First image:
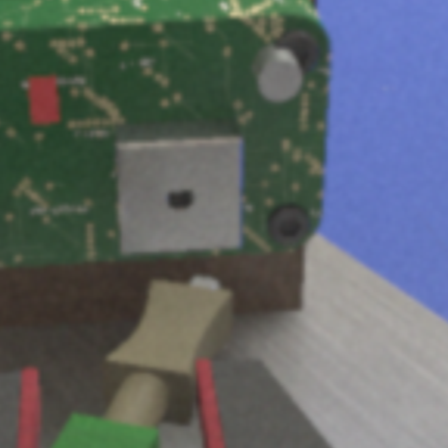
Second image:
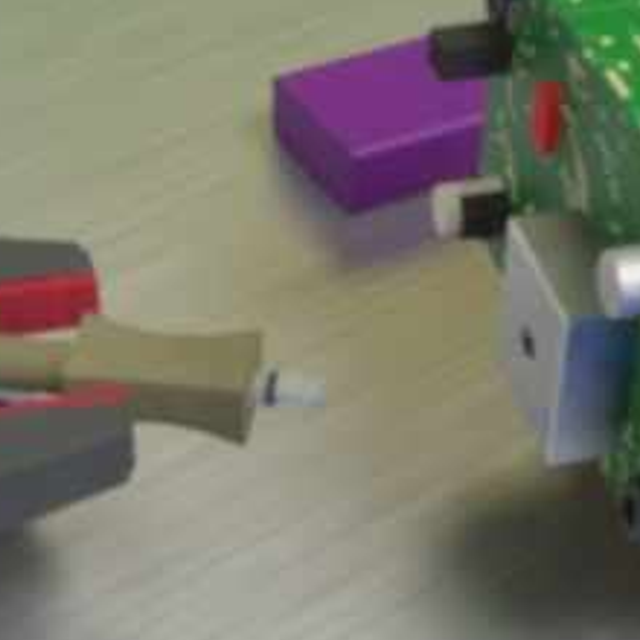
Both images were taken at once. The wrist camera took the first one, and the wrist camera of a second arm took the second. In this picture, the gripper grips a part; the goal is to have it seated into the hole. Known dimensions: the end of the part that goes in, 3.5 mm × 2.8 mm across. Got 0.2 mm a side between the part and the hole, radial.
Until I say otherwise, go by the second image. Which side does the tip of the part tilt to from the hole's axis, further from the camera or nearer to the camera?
Nearer

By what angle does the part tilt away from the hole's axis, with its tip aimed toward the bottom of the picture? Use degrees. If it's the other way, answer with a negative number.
14

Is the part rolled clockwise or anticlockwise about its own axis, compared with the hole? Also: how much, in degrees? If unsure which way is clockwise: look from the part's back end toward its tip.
Can't tell exactly from this view: probably between 8 deg clockwise and 23 deg anticlockwise. I'd look again from closer, or from another side.
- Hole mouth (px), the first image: (180,198)
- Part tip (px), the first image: (206,284)
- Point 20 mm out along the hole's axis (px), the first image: (193,268)
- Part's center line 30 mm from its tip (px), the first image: (131,421)
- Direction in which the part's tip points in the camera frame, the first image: [0.32, -0.51, 0.80]
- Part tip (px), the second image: (320,394)
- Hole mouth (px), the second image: (527,341)
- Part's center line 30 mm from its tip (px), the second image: (25,364)
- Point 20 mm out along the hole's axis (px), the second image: (332,369)
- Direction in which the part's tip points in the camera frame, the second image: [0.98, 0.11, -0.14]
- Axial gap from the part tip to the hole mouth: 21 mm
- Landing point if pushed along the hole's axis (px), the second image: (530,363)
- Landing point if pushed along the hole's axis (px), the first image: (191,208)

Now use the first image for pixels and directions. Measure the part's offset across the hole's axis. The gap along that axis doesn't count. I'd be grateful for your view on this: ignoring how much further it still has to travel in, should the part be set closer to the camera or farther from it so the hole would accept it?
closer

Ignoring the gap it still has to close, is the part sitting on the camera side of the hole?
No

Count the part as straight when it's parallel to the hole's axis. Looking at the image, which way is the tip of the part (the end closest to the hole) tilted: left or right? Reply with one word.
right
